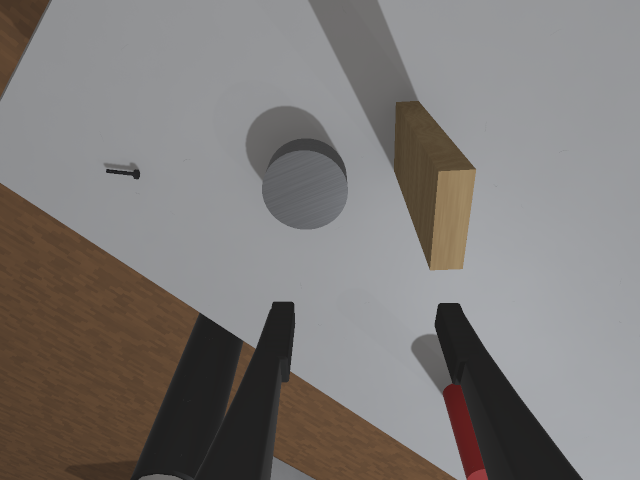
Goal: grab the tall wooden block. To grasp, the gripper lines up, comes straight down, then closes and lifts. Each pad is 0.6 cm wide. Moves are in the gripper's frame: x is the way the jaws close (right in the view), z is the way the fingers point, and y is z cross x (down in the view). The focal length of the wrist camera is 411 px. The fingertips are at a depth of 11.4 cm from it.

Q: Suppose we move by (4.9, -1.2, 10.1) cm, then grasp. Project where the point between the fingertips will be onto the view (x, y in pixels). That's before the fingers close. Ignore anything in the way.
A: (456, 154)

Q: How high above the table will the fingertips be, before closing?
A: 9.6 cm

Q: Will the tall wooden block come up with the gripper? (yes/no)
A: yes

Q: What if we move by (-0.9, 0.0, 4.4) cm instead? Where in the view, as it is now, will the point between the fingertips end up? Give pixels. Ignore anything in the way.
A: (331, 234)

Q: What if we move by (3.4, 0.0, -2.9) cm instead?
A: (532, 405)

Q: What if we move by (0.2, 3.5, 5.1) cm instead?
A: (356, 296)

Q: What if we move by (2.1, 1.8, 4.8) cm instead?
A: (407, 268)

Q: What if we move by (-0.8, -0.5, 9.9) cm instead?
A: (333, 167)

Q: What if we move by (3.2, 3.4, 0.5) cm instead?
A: (455, 384)

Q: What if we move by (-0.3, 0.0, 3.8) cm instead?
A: (348, 242)

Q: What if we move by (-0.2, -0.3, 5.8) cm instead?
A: (350, 211)
